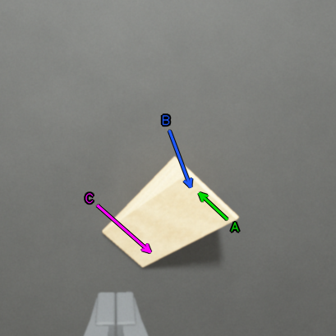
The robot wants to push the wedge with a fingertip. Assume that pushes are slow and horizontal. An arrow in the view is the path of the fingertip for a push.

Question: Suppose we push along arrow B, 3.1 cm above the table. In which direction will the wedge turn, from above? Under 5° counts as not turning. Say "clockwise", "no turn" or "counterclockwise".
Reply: clockwise
